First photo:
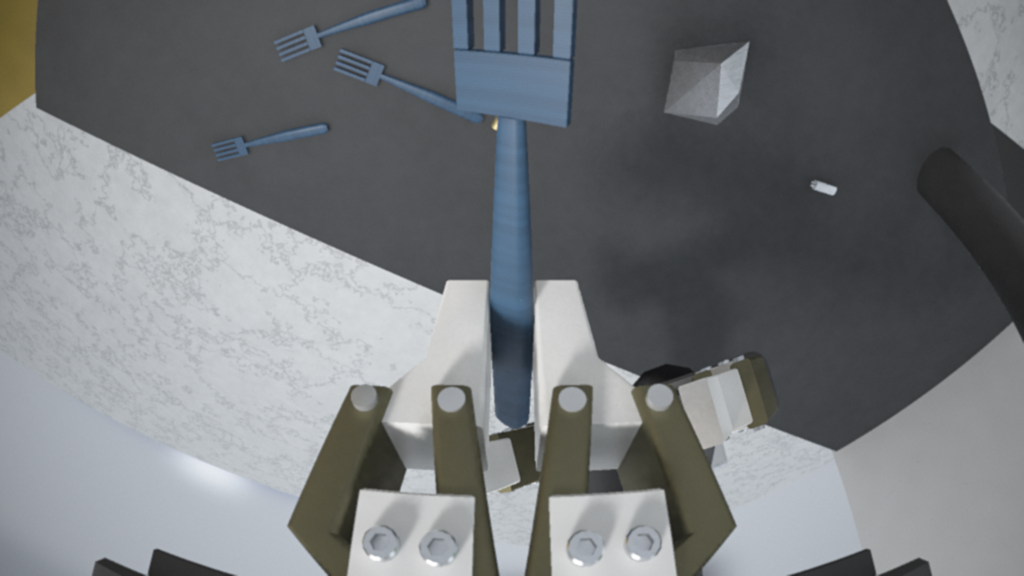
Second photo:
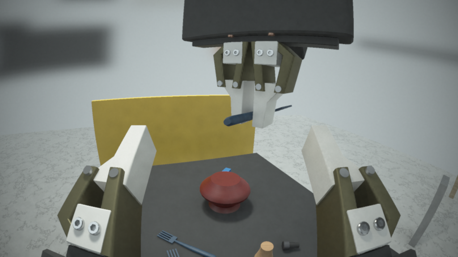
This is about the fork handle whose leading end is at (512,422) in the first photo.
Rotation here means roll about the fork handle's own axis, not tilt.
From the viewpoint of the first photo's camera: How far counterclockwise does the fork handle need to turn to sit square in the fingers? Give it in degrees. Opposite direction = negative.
26
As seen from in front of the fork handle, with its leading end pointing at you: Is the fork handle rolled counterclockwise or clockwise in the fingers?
Counterclockwise
